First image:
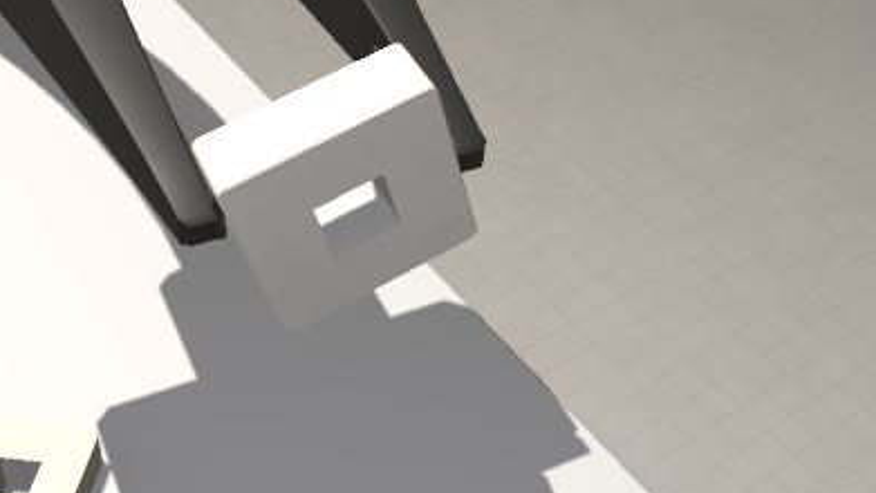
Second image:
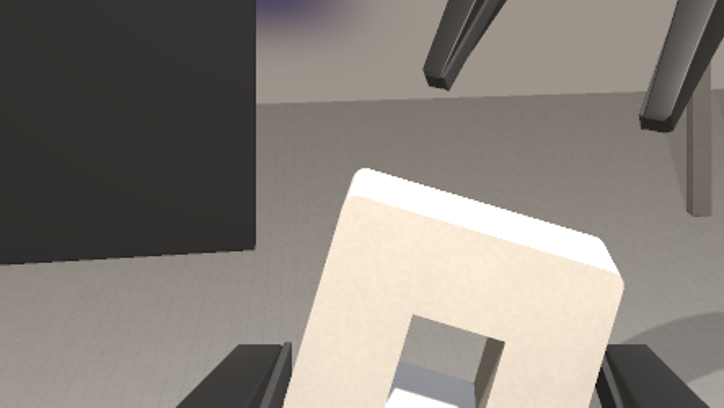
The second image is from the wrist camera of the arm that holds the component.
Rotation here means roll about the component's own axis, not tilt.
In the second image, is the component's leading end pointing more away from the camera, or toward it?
Away
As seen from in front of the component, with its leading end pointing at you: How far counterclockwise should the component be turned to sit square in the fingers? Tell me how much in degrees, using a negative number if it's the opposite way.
-16.7
